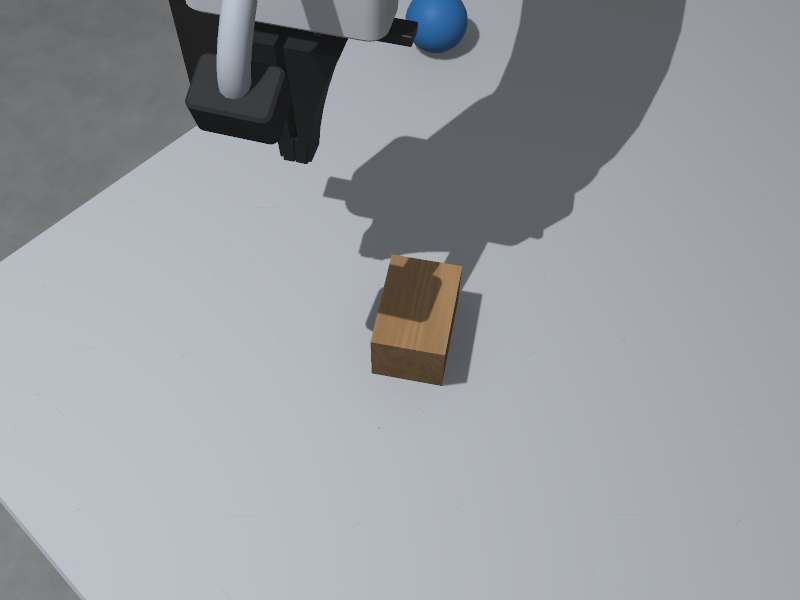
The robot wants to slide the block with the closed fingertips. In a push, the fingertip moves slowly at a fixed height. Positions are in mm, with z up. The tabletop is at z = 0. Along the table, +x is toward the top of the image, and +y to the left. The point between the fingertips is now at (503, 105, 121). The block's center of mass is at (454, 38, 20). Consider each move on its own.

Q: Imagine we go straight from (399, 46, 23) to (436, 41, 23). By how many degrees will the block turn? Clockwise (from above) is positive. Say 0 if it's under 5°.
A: 0

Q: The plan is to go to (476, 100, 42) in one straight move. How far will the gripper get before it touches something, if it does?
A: All the way

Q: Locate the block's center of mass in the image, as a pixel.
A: (416, 320)

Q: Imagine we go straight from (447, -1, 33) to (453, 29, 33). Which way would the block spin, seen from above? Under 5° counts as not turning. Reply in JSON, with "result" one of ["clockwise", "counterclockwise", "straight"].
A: {"result": "straight"}

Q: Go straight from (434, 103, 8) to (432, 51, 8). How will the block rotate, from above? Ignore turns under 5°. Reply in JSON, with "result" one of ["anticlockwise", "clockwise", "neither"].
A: {"result": "anticlockwise"}
